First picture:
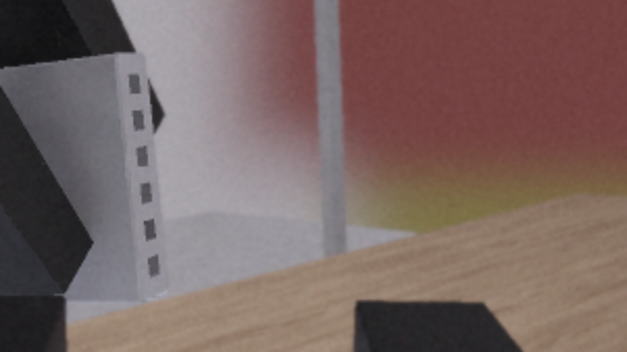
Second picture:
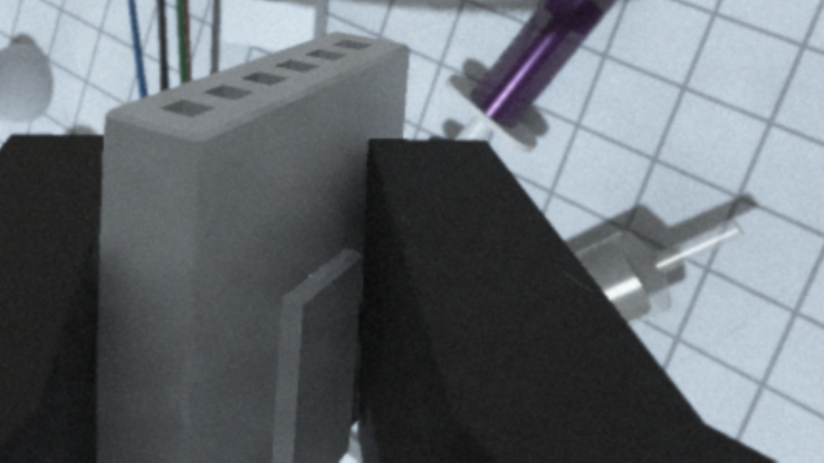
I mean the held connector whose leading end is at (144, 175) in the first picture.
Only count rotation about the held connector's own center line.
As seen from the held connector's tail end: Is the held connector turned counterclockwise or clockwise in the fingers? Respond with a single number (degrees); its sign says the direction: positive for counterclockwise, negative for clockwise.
32
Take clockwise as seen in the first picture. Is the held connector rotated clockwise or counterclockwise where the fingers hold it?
Clockwise
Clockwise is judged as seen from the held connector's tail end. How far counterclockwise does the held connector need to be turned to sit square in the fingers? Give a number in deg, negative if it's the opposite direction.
-32
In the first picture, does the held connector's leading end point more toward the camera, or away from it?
Toward
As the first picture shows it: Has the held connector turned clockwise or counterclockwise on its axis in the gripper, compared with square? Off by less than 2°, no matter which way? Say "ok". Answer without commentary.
Clockwise
